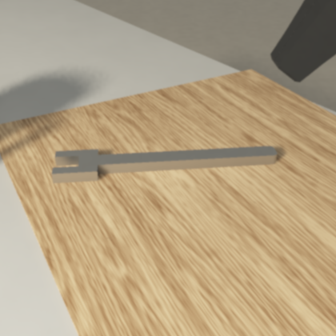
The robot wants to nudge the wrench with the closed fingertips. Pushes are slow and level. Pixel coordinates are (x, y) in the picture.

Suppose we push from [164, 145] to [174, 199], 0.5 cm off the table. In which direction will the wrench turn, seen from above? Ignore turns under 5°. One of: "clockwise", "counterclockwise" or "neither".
clockwise
